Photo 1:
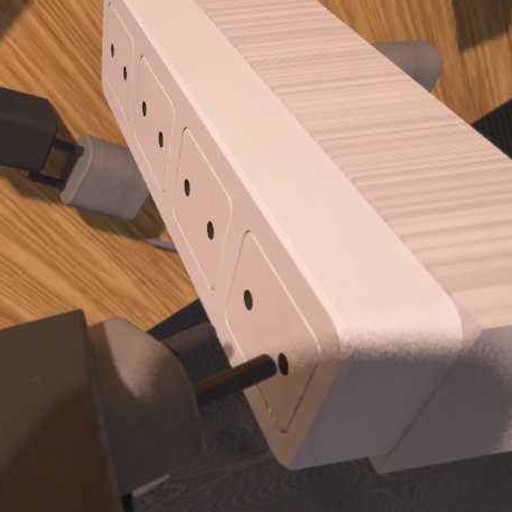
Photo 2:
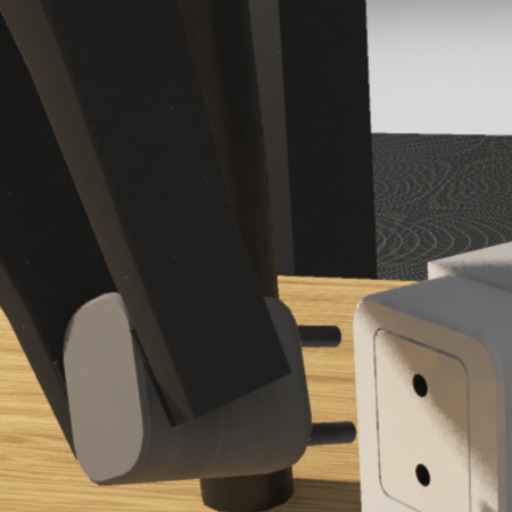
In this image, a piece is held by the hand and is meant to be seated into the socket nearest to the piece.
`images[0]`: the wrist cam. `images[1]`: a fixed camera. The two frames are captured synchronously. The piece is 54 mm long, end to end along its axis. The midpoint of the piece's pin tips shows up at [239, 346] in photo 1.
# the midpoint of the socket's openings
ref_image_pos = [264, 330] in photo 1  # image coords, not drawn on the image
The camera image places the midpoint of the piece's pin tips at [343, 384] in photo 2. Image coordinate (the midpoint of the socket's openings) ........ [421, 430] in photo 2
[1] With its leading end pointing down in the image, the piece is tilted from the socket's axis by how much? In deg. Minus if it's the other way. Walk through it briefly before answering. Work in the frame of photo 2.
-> Leading end at [343, 384]
50 mm back along its center line: [121, 389]
If it were straight, that would be at [110, 453]
The difference has a component of 55.8 px up in the image
At about 5.8 px/mm, that's 55.8 / 5.8 = 9.6 mm
Its rear end leans asin(9.6 / 50) = 11° that way, so its leading end points down in the image
So: 11
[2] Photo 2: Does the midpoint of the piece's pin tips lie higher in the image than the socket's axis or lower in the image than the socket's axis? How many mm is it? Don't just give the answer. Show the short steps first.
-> Leading end at [343, 384], socket at [421, 430]
Gap along the axis ≈ 11.6 mm
Pushed straight in, it lands at [390, 370]
Its miss has a component of 67.1 px up in the image
Scale that way ≈ 5.05 px/mm
Offset = 67.1 / 5.05 = 13.3 mm
So: 13.3 mm higher
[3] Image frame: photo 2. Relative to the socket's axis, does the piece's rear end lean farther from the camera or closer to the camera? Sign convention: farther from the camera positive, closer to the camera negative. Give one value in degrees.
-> -10
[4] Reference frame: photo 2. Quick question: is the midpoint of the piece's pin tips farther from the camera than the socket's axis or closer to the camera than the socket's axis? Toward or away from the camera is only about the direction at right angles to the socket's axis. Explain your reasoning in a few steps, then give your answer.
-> Photo 2: leading end at [343, 384], socket at [421, 430]
Photo 1: leading end at [239, 346], socket at [264, 330]
Let g be the gap along the axis, d the offset away from photo 2's camera, and s the offset downward in photo 2
s ≈ -13.3 mm
In photo 2 it looks 11.5 mm out along the axis: 0.82 g + 0.57 d + 0.02 s = 11.5
In photo 1 it looks 2.2 mm across the axis (down is positive): -0.9 d - 0.43 s = 2.2
Solving: g = 11.6 mm, d = 3.9 mm
So: farther
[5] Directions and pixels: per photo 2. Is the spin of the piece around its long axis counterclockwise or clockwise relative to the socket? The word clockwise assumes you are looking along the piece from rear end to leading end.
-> counterclockwise
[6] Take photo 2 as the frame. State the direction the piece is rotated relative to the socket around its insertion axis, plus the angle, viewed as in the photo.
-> counterclockwise, 26°
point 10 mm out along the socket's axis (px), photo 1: [220, 337]
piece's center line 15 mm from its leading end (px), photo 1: [172, 375]
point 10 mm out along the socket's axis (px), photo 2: [380, 444]
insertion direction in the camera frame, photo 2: [0.77, -0.22, 0.60]
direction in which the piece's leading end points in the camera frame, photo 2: [0.71, 0.00, 0.71]
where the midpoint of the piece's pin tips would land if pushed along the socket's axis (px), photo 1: [296, 337]
